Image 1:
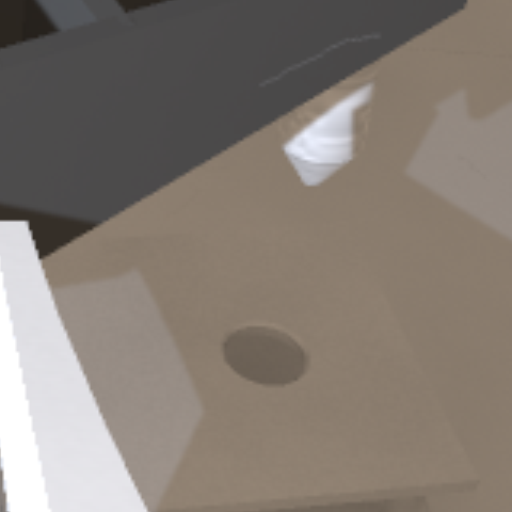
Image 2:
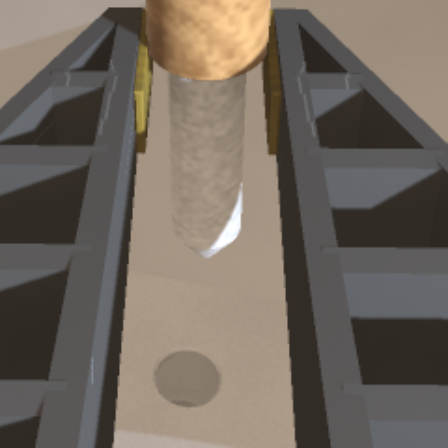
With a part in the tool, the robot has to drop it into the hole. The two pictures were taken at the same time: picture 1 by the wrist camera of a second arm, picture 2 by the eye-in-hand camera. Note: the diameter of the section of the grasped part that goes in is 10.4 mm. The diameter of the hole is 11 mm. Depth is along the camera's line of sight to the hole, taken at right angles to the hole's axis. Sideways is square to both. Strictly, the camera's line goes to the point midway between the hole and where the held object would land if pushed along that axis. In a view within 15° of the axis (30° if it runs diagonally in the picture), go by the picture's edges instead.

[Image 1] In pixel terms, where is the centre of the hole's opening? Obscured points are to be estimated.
(265, 352)
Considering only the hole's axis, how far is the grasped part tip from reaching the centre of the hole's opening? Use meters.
0.0306 m
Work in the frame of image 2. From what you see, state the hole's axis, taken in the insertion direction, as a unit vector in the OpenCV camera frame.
[-0.10, 0.84, 0.54]
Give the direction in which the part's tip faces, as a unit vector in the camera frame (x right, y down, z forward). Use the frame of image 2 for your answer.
[0.00, 0.84, 0.54]
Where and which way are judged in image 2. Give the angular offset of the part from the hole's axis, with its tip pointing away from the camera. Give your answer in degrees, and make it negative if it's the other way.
0.6
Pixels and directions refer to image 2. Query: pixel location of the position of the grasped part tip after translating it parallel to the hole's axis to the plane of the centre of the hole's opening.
(188, 376)
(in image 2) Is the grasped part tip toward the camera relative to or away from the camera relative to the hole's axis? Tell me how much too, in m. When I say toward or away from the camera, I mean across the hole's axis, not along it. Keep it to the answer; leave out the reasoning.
0.0000 m
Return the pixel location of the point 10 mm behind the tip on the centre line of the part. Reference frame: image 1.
(324, 113)
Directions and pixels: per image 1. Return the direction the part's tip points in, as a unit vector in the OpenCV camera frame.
[0.00, 0.81, 0.59]
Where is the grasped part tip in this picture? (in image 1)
(311, 180)
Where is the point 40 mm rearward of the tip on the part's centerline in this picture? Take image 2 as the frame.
(207, 39)
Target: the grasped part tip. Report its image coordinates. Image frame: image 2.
(206, 252)
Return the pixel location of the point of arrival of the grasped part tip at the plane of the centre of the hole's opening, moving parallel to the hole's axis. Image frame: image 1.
(266, 353)
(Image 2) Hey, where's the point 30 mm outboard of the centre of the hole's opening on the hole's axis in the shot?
(205, 255)
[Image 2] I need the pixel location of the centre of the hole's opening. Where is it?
(187, 376)
